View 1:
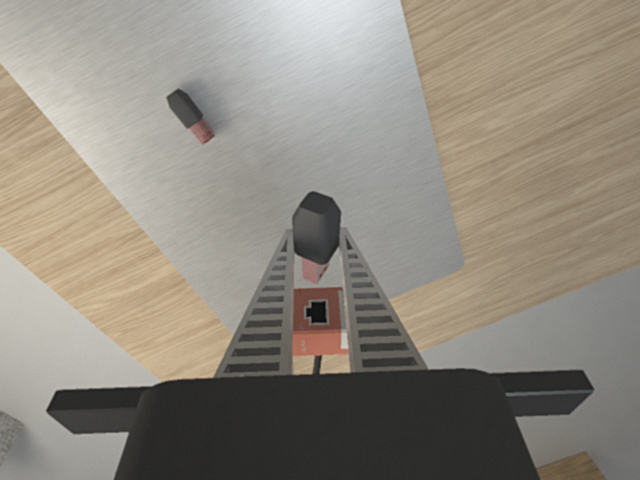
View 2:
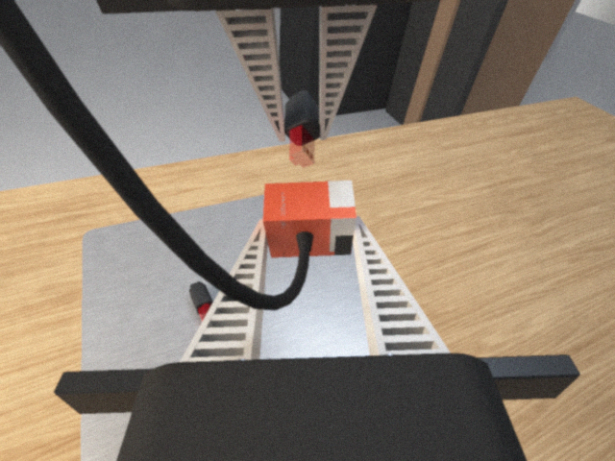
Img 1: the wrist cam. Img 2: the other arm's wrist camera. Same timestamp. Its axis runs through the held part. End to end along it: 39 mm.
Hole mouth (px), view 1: (318, 312)
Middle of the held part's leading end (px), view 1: (316, 271)
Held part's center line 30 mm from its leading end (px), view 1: (316, 221)
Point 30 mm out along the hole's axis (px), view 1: (317, 266)
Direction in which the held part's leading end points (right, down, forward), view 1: [-0.01, 0.66, 0.75]
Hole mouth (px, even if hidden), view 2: (303, 198)
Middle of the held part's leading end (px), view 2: (302, 159)
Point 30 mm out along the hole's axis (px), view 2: (302, 147)
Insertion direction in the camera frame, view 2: [0.03, 0.82, -0.57]
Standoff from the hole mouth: 24.8 mm
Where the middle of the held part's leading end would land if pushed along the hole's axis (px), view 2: (303, 201)
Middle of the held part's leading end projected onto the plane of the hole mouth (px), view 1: (318, 307)
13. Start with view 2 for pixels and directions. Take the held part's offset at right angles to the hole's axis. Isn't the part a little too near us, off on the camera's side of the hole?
No
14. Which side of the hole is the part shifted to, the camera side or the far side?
The far side, 2.3 mm.
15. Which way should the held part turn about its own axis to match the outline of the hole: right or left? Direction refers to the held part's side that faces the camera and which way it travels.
Right
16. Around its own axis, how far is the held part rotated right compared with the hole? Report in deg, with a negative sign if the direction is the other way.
-30
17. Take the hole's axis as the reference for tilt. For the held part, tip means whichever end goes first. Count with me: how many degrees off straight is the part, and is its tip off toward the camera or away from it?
6 degrees, away from the camera.
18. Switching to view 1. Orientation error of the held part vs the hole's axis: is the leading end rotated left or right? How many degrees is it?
Left, 1°
